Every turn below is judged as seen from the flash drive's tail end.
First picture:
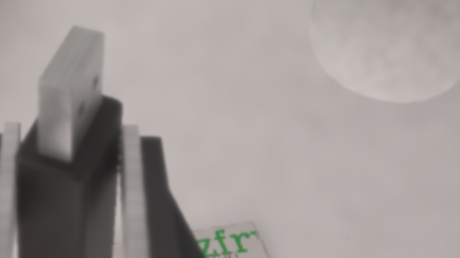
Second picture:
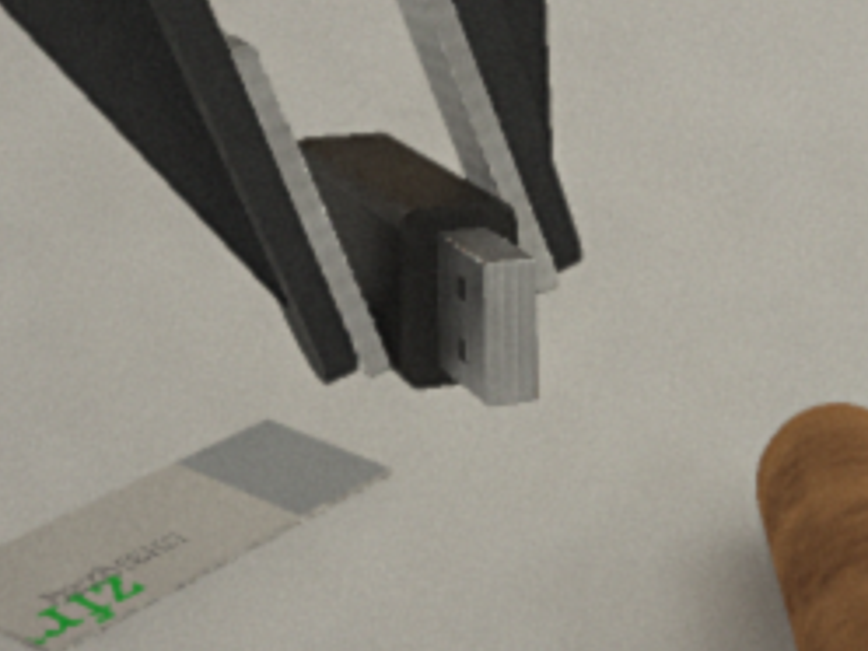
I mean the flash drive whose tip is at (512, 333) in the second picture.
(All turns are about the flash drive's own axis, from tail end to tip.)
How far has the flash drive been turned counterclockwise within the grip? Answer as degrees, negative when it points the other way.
20
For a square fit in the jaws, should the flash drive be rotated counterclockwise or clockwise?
Clockwise
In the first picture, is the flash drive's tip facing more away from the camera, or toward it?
Toward
